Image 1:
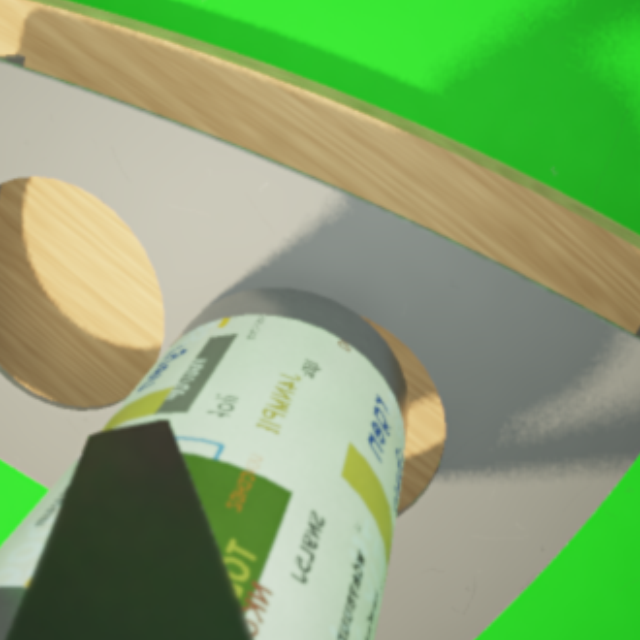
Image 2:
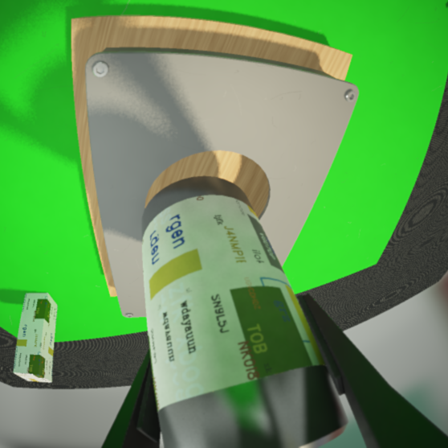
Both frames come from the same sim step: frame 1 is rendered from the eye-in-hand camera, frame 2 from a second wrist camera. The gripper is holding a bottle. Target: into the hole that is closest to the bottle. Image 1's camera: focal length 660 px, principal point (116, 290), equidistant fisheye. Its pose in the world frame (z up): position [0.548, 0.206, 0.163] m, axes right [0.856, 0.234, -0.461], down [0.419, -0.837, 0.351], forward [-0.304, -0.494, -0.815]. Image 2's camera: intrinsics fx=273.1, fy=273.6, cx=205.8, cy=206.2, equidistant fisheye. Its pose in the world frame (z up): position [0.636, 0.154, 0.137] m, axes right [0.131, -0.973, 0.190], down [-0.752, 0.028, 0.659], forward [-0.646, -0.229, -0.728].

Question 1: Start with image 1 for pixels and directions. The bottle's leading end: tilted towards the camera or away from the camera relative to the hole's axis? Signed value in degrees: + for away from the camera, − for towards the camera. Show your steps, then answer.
If it were straight, the bottle would be seen about 33° from end-on
It's seen about 33° from end-on
Its tail end leans 33 - 33 = 0°
So: 0
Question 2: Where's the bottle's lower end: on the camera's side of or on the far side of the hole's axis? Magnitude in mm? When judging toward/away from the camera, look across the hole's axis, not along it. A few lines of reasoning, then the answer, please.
Image 1: leading end at (285, 399), hole at (307, 431)
Image 2: leading end at (196, 220), hole at (209, 206)
Let g be the gap along the axis, d the offset away from image 1's camera, and s the offset to the right in image 1
s ≈ -7.0 mm
In image 1 it looks -4.3 mm out along the axis: 0.57 g + 0.82 d + 0.03 s = -4.3
In image 2 it looks -7.7 mm across the axis (right is positive): 0.95 d + 0.32 s = -7.7
Solving: g = 1.1 mm, d = -5.7 mm
So: Camera's side, 5.7 mm
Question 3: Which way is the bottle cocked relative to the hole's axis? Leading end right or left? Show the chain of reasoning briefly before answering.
Leading end at (285, 399)
30 mm back along its center line: (247, 488)
If it were straight, that would be at (241, 485)
The difference has a component of 6.9 px right
At about 5.78 px/mm, that's 6.9 / 5.78 = 1.2 mm
Its tail end leans asin(1.2 / 30) = 2° that way, so its leading end points left
So: Left
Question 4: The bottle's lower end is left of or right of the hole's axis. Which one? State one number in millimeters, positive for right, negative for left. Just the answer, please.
-7.0
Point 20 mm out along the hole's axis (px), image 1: (282, 487)
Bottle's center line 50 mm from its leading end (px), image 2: (221, 315)
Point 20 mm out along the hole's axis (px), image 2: (219, 239)
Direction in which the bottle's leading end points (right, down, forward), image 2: [-0.20, -0.63, 0.75]
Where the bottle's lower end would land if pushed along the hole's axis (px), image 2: (196, 218)
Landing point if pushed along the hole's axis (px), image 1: (287, 397)
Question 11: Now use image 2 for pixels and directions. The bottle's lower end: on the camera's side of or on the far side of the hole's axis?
Far side
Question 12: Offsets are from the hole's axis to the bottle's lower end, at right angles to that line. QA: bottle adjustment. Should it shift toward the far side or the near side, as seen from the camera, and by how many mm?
Near side, 5.1 mm
